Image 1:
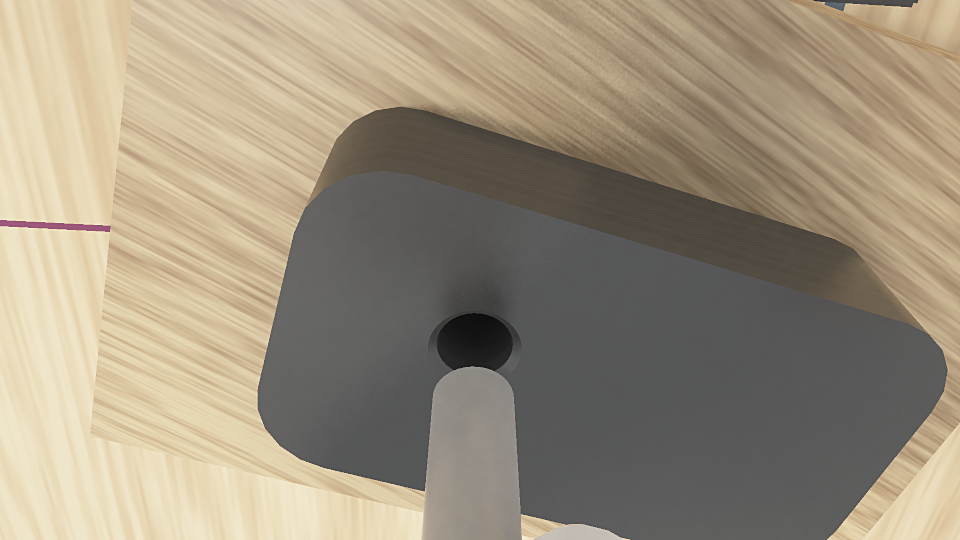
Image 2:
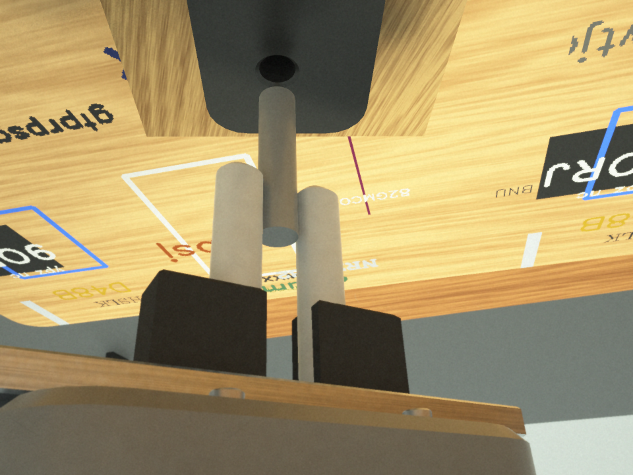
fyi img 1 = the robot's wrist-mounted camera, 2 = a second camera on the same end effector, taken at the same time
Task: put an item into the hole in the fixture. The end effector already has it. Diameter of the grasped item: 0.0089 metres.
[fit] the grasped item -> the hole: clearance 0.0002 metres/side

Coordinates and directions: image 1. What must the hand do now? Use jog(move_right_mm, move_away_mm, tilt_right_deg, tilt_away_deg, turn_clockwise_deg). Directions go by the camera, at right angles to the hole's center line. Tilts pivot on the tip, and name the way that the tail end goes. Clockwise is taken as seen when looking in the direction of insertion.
jog(0.1, 0.1, 0, 0, 0)
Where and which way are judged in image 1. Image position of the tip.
[473, 399]
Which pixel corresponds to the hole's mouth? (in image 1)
[474, 350]
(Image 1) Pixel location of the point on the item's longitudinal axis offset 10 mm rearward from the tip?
[472, 464]
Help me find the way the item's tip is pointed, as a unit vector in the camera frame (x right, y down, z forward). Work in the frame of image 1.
[0.00, -0.50, 0.87]
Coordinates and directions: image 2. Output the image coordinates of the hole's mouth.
[277, 72]
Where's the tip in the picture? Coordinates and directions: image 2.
[277, 99]
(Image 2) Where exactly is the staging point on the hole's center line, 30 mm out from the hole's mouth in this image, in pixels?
[277, 166]
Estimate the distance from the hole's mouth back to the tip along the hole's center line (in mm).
9.3 mm
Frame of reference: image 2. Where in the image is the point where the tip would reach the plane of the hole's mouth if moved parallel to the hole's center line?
[277, 72]
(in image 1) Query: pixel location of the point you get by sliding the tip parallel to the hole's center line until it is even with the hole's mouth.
[473, 349]
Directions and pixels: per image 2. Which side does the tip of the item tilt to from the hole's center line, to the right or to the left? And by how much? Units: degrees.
0.0°
